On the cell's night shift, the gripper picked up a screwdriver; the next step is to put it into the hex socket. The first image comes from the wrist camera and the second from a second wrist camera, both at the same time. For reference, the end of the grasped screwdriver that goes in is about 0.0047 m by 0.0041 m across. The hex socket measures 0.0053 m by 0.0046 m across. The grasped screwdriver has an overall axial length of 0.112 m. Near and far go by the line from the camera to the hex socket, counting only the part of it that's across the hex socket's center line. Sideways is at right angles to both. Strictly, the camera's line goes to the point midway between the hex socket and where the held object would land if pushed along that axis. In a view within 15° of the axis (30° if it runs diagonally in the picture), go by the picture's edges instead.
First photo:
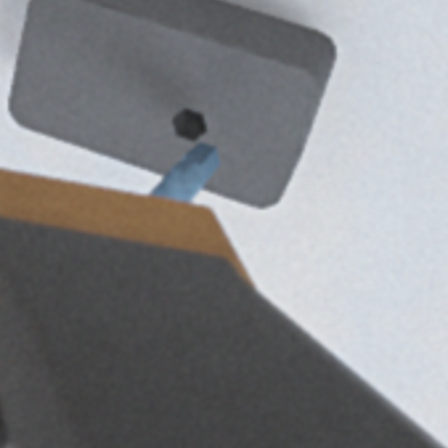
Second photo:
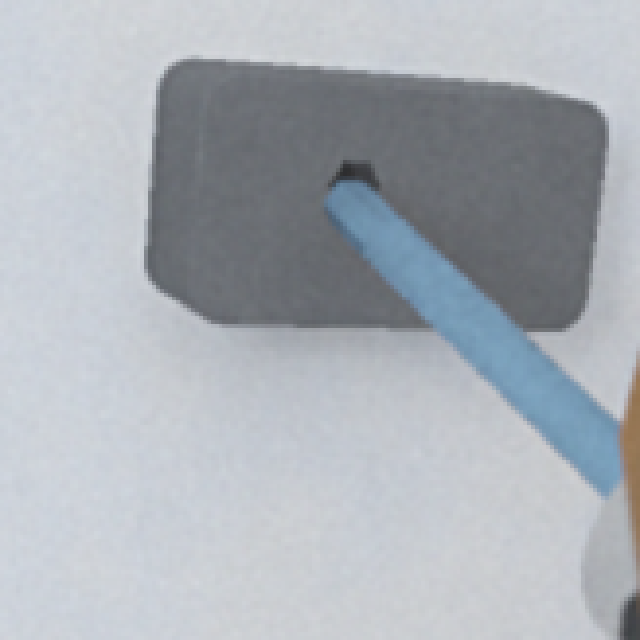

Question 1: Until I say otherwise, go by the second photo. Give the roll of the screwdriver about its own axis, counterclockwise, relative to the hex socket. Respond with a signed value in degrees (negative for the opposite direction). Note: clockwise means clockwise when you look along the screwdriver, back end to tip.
0.6
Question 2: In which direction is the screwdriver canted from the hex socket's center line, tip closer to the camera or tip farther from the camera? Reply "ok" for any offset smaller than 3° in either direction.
Closer
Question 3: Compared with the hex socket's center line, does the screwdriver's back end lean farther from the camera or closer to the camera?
Farther
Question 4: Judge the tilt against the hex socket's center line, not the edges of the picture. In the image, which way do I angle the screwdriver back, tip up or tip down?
Tip down
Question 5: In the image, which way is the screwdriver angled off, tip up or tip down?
Tip up
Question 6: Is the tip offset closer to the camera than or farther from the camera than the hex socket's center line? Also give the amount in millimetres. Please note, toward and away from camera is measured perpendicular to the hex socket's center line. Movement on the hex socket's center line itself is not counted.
Closer, 3.9 mm
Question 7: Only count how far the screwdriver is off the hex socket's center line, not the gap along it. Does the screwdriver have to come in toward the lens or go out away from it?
out
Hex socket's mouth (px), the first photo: (189, 125)
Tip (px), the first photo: (204, 157)
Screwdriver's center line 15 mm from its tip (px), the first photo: (178, 188)
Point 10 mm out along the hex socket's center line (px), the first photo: (170, 156)
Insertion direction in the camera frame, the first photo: [0.42, -0.52, 0.75]
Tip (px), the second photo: (346, 202)
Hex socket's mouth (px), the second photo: (354, 186)
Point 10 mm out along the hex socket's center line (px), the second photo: (399, 204)
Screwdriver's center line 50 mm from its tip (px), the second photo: (612, 460)
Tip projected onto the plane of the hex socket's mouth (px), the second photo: (312, 188)
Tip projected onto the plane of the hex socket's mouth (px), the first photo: (219, 132)
